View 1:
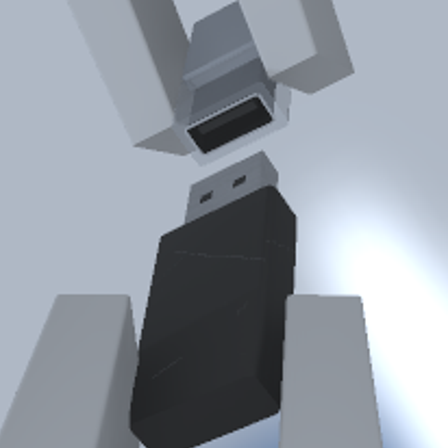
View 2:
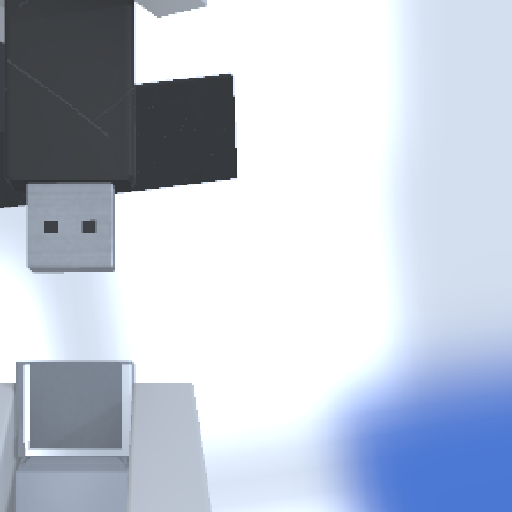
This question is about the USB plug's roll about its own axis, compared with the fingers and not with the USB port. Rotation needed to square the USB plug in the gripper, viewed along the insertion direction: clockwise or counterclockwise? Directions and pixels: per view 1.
Clockwise

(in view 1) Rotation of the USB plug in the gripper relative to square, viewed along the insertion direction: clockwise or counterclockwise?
Counterclockwise

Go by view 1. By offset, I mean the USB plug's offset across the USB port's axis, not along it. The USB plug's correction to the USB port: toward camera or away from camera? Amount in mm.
Toward camera, 0.7 mm.

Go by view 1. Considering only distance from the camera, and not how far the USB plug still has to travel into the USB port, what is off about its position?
It is too far from the camera

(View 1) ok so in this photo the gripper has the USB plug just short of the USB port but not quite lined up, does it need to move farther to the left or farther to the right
farther to the left

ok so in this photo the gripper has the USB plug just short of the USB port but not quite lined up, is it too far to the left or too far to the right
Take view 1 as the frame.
too far to the right
